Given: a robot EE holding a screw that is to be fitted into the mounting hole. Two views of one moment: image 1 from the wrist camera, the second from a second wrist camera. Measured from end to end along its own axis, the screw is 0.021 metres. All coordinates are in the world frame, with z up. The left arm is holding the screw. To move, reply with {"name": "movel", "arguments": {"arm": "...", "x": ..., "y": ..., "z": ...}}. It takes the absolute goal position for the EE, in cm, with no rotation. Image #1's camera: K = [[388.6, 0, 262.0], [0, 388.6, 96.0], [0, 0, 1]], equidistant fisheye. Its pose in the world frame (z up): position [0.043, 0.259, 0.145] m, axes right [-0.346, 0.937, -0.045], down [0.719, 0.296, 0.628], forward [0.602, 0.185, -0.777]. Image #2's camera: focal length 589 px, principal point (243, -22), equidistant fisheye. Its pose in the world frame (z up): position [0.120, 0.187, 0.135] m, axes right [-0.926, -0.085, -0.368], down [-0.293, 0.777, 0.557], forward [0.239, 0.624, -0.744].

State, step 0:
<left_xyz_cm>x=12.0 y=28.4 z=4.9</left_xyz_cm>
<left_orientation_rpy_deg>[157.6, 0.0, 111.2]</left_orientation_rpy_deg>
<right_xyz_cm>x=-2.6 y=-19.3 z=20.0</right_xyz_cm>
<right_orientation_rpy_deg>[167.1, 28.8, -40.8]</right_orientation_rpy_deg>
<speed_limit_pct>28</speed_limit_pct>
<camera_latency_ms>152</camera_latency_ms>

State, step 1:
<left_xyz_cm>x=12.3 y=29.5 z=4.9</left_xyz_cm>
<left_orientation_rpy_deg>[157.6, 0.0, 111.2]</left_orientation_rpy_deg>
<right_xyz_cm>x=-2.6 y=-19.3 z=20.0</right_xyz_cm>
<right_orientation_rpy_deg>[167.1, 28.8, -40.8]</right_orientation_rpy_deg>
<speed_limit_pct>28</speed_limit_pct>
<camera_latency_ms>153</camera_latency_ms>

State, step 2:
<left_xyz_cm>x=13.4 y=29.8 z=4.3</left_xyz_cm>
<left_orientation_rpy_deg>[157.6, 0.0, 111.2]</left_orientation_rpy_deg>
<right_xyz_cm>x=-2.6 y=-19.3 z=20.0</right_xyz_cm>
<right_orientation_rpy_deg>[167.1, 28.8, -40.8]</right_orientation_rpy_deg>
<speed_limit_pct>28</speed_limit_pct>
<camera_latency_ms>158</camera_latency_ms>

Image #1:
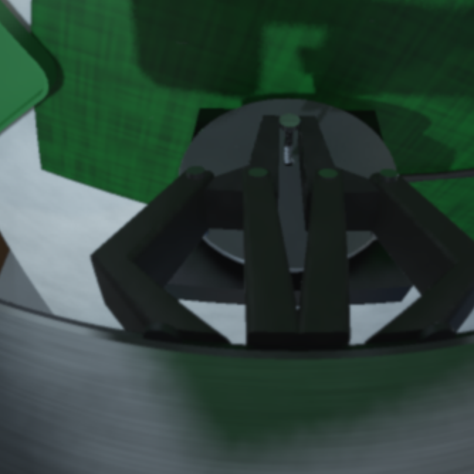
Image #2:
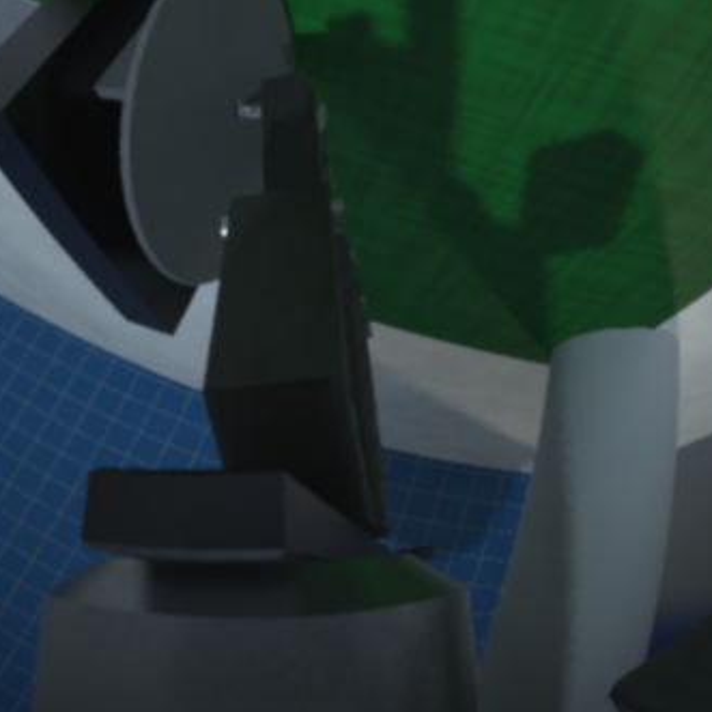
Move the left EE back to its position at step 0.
{"name": "movel", "arguments": {"arm": "left", "x": 12.0, "y": 28.4, "z": 4.9}}
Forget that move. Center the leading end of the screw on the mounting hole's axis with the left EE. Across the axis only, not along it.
{"name": "movel", "arguments": {"arm": "left", "x": 13.4, "y": 29.8, "z": 4.2}}
